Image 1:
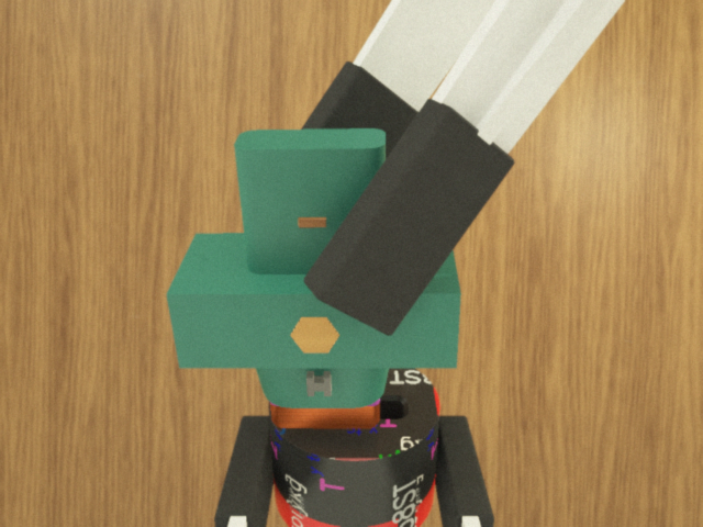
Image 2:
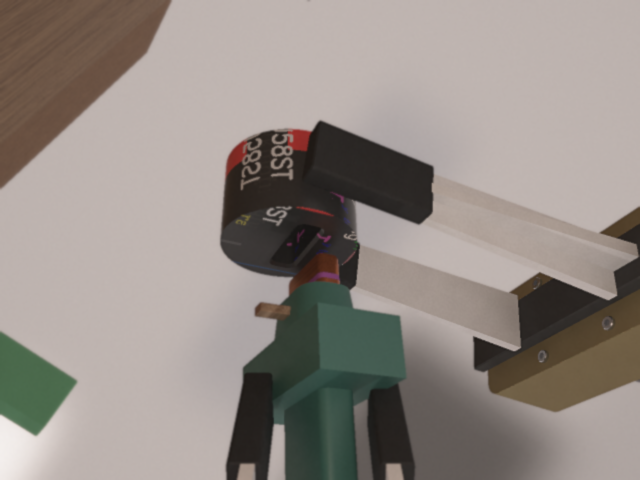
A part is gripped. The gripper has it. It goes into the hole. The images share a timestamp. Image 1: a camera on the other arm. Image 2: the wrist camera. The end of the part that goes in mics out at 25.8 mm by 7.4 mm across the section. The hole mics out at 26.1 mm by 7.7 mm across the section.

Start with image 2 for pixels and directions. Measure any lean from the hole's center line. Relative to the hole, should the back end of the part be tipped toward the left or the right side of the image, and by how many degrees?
Toward the left side, 2 degrees
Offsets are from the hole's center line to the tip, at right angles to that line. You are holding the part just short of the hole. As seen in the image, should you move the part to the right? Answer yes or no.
No
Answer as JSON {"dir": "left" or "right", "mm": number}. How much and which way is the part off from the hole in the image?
{"dir": "right", "mm": 5.4}
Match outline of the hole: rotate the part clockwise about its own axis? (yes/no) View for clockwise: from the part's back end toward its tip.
No
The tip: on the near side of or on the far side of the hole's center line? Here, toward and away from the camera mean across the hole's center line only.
Far side
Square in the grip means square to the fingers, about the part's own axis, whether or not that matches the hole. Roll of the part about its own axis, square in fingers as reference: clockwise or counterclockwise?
Clockwise
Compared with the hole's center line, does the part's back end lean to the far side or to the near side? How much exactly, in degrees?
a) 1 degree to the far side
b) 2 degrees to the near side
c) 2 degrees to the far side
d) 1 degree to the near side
c
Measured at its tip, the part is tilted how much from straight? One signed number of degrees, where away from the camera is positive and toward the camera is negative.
-2°
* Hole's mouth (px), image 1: (352, 406)
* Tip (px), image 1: (326, 418)
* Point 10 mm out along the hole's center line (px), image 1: (352, 374)
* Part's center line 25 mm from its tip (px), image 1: (321, 333)
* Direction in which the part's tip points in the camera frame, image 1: [0.02, 0.87, 0.49]
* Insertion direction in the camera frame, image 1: [0.00, 0.89, 0.45]
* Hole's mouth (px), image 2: (295, 247)
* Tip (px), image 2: (312, 270)
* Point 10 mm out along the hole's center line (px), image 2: (295, 274)
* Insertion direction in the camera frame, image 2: [-0.01, -0.85, 0.52]
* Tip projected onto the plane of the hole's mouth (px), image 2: (312, 261)
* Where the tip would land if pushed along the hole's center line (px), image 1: (326, 429)
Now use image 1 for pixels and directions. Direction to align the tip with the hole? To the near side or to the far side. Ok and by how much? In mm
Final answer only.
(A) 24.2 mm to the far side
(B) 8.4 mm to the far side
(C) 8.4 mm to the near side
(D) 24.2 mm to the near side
B
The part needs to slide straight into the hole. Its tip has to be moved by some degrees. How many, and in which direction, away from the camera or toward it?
2 degrees, toward the camera.
